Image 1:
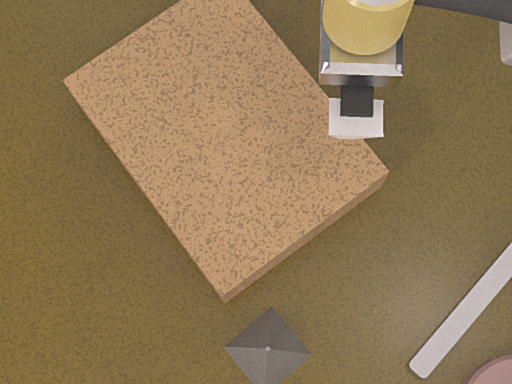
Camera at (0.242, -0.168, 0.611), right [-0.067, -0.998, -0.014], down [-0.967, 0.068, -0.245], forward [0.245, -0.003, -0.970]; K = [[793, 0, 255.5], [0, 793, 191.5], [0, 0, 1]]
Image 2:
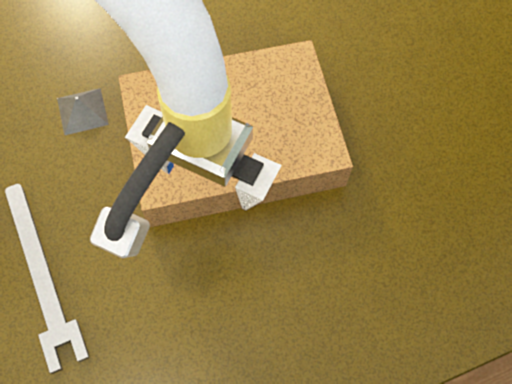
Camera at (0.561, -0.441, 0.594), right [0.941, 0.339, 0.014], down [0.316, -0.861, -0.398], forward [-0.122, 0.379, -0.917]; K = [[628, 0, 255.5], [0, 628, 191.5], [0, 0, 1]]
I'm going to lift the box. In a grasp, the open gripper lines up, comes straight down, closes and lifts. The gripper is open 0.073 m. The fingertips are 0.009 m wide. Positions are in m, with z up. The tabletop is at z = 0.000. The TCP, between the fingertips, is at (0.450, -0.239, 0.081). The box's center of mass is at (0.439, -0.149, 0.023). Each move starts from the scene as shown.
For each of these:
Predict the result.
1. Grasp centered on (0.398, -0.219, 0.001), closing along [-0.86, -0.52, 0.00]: A finger hits the box on the way in.
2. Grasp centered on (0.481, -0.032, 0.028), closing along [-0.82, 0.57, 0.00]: It slips out as the fingers close.
